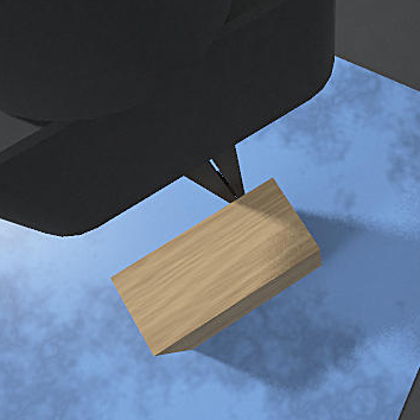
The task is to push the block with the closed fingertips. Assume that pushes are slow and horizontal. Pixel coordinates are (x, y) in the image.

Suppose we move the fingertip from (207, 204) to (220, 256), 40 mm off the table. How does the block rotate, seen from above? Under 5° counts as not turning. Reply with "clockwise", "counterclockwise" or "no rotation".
no rotation
